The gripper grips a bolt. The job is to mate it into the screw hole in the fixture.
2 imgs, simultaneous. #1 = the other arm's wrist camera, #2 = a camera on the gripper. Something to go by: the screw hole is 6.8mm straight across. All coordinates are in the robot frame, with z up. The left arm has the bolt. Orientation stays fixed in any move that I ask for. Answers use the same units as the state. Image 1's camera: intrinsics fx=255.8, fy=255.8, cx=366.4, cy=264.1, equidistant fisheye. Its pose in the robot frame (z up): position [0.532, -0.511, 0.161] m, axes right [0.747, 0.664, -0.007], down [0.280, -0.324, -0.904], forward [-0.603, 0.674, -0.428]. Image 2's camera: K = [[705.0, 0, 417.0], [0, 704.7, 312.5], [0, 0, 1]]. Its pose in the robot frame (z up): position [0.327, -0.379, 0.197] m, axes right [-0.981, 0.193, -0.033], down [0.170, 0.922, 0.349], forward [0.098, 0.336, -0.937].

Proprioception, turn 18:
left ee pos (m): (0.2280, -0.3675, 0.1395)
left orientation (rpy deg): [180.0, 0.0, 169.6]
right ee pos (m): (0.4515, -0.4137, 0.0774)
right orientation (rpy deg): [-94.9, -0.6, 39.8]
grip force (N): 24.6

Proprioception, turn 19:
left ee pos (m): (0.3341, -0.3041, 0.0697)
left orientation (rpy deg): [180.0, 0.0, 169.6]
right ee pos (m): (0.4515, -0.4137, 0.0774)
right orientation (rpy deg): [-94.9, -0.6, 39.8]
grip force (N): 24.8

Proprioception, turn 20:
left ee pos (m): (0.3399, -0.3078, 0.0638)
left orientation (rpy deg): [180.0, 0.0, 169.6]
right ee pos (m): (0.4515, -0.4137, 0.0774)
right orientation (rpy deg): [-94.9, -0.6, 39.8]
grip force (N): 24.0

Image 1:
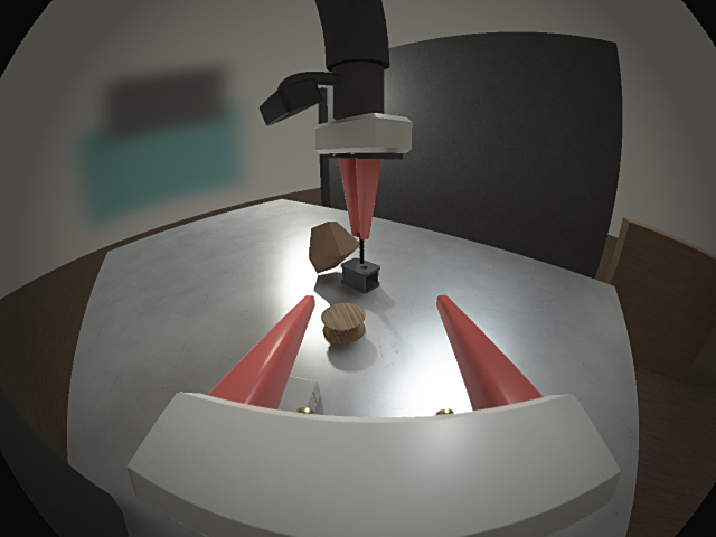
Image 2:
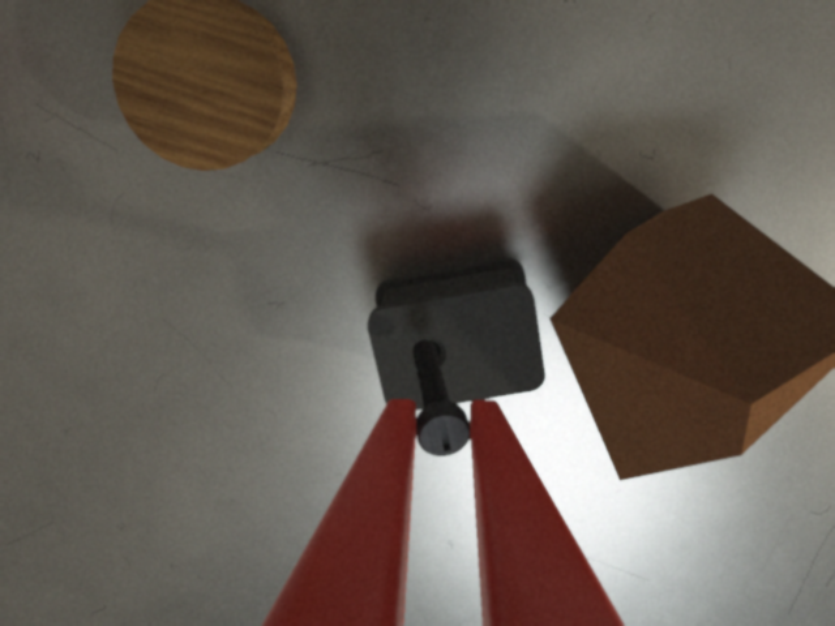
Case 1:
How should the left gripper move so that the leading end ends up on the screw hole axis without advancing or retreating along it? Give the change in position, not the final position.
(-0.0002, 0.0044, 0.0000)
